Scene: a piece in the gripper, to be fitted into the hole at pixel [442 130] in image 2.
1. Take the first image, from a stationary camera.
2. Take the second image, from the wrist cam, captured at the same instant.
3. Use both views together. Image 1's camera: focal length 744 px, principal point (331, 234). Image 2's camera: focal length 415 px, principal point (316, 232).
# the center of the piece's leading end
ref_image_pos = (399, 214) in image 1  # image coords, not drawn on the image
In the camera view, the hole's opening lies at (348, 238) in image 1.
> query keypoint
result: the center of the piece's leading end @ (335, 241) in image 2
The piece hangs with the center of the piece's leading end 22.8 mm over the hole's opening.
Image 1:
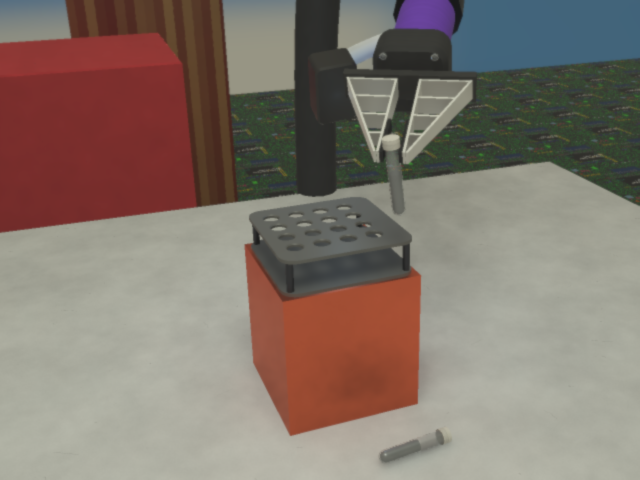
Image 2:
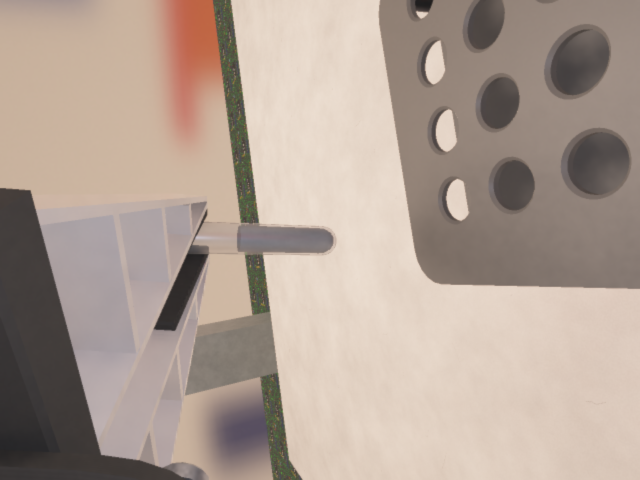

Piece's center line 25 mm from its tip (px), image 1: (395, 179)
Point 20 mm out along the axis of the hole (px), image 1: (347, 210)
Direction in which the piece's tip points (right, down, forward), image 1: [0.15, 0.87, 0.47]
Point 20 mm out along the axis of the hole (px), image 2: (376, 132)
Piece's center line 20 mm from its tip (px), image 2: (270, 239)
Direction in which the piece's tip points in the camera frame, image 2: [0.95, 0.03, 0.32]
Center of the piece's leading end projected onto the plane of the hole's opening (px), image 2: (399, 232)
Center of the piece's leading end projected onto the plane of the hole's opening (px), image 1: (399, 247)
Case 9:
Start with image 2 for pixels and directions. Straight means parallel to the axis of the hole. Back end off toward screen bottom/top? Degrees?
Toward screen top, 8.1°
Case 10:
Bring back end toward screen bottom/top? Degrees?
Toward screen bottom, 8.1°
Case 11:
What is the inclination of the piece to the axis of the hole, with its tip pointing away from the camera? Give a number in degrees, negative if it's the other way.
-3.6
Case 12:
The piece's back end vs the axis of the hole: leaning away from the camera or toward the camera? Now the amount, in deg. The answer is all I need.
Away, 3.6°
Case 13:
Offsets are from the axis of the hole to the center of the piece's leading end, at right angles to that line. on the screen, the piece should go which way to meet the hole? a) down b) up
b
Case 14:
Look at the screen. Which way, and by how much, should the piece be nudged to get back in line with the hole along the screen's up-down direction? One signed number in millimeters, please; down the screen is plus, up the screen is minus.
-28.2 mm
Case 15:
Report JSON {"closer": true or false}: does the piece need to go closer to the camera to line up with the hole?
{"closer": true}
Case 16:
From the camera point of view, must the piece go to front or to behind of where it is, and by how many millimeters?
To front, 23.7 mm
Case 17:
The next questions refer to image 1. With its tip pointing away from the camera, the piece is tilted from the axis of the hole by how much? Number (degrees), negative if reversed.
5.6
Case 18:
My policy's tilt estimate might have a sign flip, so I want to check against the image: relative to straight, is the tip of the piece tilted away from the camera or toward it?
The tip is tilted away from the camera.
